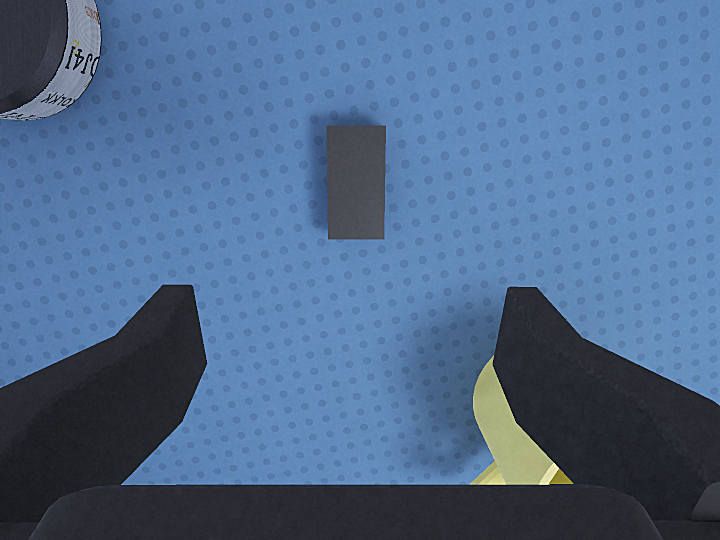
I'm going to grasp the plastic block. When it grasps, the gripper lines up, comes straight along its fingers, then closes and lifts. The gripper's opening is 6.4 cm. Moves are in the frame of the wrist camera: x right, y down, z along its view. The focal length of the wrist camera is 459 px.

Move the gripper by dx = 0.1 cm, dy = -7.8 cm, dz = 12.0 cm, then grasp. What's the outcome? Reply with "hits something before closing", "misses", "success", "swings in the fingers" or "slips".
success
